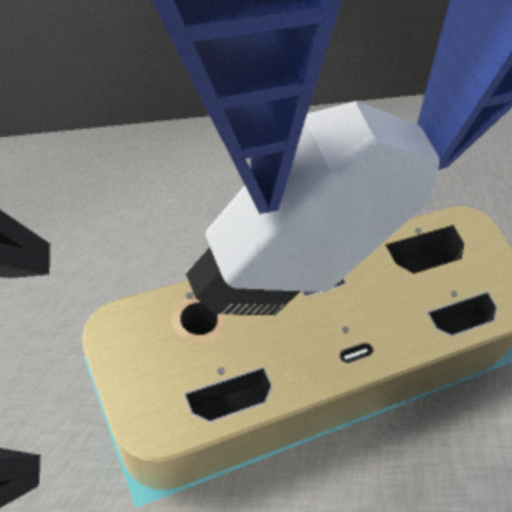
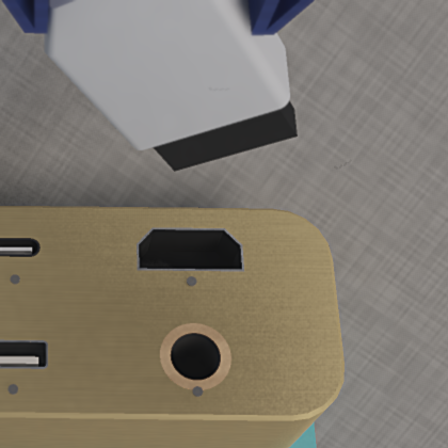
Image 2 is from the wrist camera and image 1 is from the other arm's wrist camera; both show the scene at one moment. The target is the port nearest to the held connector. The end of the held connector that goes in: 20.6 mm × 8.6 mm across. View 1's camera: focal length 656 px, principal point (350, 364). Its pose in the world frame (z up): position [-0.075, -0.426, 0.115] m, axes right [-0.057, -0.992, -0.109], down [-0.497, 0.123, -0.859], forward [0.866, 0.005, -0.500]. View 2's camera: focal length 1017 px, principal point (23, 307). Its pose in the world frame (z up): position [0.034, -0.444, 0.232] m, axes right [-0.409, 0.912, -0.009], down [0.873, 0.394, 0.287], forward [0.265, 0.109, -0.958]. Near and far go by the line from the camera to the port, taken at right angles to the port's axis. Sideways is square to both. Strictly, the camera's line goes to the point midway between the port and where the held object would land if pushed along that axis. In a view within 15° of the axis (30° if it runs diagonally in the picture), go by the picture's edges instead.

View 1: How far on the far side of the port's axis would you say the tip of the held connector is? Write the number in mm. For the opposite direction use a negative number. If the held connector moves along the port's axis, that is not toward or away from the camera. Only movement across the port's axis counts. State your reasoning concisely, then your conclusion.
View 1: tip at (238, 296), port at (231, 396)
View 2: tip at (232, 132), port at (189, 249)
Let g be the gap along the axis, d the offset away from view 1's camera, and s the offset to the right in view 1
s ≈ -0.6 mm
In view 1 it looks 18.7 mm out along the axis: 0.37 g + 0.93 d = 18.7
In view 2 it looks 19.9 mm out along the axis: 0.46 g - 0.89 d + 0.1 s = 19.9
Solving: g = 46.5 mm, d = 1.6 mm
Answer: 1.6

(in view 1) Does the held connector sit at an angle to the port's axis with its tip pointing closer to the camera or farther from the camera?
Closer

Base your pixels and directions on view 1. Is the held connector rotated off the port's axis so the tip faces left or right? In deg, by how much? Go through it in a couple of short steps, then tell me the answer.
Tip at (238, 296)
30 mm back along its center line: (340, 193)
If it were straight, that would be at (247, 193)
The difference has a component of 94.7 px right
At about 6.51 px/mm, that's 94.7 / 6.51 = 14.5 mm
Its rear end leans asin(14.5 / 30) = 29° that way, so its tip points left
Answer: 29° left
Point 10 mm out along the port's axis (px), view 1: (232, 380)
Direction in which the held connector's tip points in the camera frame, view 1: [-0.65, 0.49, 0.58]
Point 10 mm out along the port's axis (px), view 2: (197, 227)
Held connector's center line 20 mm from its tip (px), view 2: (182, 65)
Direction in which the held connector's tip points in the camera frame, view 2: [0.53, 0.35, 0.77]
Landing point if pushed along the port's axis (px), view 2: (189, 256)
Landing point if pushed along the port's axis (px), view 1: (229, 390)
